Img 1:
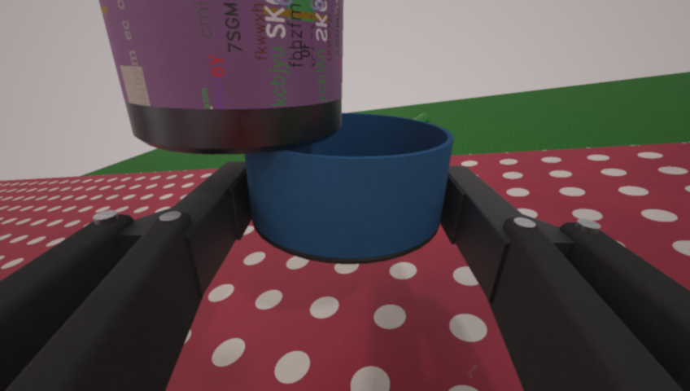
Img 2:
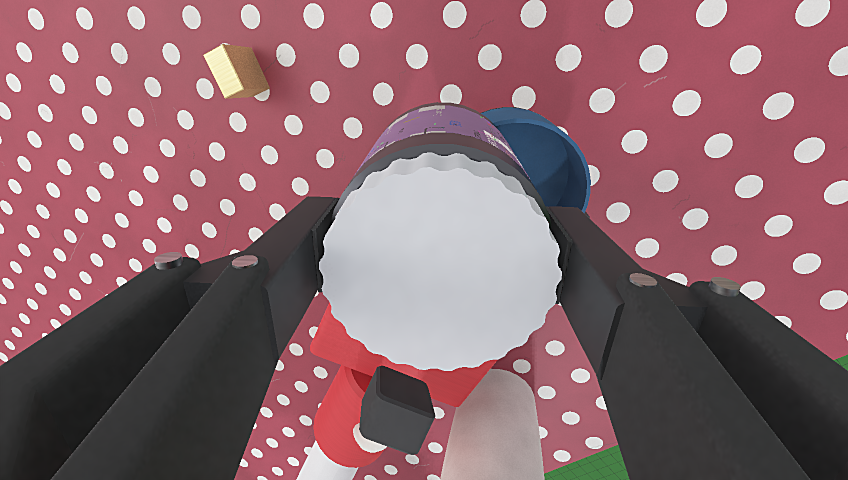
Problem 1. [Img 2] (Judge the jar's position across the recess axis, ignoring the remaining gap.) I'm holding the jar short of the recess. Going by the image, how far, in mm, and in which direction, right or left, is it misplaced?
28.6 mm, left
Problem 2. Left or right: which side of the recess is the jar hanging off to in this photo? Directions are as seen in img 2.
left
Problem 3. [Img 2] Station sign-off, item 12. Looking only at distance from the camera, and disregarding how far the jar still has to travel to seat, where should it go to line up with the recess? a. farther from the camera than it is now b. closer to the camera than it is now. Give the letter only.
a
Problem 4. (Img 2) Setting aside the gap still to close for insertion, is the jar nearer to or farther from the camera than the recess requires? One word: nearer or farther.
nearer
